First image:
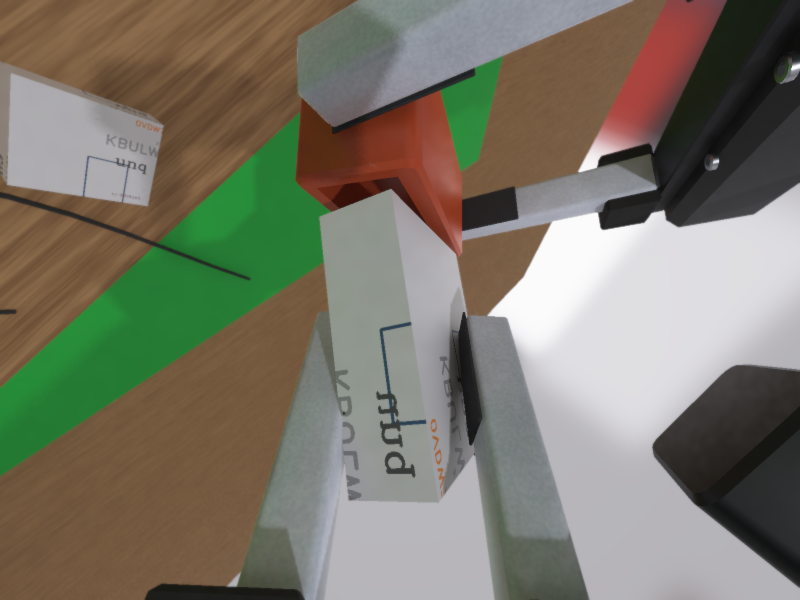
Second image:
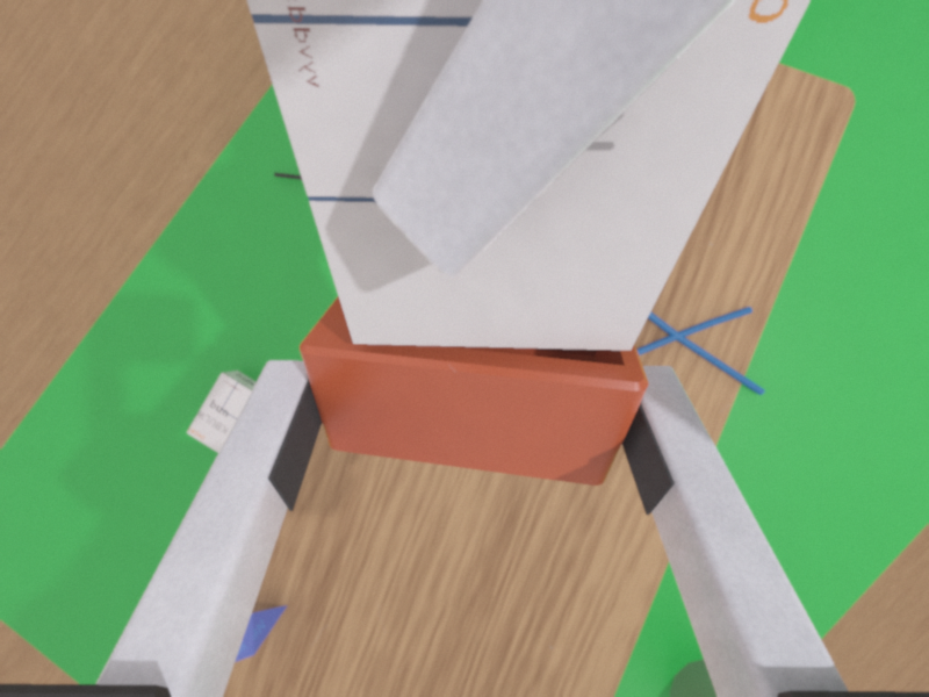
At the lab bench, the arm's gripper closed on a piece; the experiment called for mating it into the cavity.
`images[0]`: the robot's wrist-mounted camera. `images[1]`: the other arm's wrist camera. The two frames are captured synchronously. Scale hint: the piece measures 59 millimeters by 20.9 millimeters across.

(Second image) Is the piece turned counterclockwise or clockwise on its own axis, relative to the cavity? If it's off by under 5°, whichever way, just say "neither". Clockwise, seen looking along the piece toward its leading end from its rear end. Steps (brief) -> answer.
Across its leading end, its midline runs from (363, 310) to (618, 316)
Matched to the cavity, that would run from (366, 300) to (621, 327)
So it's rolled about 7° counterclockwise
=> counterclockwise

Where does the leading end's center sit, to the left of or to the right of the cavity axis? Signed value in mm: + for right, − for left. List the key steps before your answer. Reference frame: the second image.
Leading end at (490, 313), cavity at (489, 323)
Gap along the axis ≈ 4.6 mm
Pushed straight in, it lands at (489, 330)
Its miss has a component of 0.0 px right
Scale that way ≈ 4.15 px/mm
Offset = 0.0 / 4.15 = 0.0 mm
=> 0.0

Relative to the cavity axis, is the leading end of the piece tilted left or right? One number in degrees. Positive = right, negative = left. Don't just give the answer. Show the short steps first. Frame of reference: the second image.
Leading end at (490, 313)
10 mm back along its center line: (493, 278)
If it were straight, that would be at (493, 273)
The difference has a component of 0.0 px left
At about 4.71 px/mm, that's 0.0 / 4.71 = 0.0 mm
Its rear end leans asin(0.0 / 10) = 0° that way
=> 0

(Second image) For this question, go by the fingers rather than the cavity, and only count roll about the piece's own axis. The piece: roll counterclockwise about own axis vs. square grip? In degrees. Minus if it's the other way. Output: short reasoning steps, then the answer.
Across its leading end, its midline runs from (363, 310) to (618, 316)
Square in the fingers, that would run from (382, 278) to (620, 355)
So it's rolled about 24° counterclockwise
=> 24

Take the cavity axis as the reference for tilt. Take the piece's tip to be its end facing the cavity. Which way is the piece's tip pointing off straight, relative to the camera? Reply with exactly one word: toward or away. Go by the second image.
away

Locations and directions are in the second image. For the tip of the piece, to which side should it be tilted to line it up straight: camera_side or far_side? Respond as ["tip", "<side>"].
["tip", "camera_side"]

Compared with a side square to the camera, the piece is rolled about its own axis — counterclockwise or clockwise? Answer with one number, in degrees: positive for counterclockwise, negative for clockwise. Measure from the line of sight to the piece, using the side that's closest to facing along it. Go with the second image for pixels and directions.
5

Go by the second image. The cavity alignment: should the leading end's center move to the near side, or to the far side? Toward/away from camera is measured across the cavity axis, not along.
far side

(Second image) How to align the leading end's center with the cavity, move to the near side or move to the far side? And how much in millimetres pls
2.8 mm to the far side
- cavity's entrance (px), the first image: (394, 226)
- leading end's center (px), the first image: (401, 239)
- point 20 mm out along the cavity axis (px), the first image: (392, 285)
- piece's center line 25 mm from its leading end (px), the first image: (413, 313)
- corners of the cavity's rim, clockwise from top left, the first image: (316, 188), (397, 176), (443, 251), (392, 254)
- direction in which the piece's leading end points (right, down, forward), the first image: [-0.14, -0.97, 0.19]
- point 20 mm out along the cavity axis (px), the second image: (496, 244)
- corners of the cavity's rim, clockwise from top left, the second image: (383, 290), (608, 311), (624, 365), (354, 336)
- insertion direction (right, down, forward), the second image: [-0.03, 0.78, 0.63]
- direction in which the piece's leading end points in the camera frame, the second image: [-0.01, 0.65, 0.76]
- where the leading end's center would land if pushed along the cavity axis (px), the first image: (402, 225)
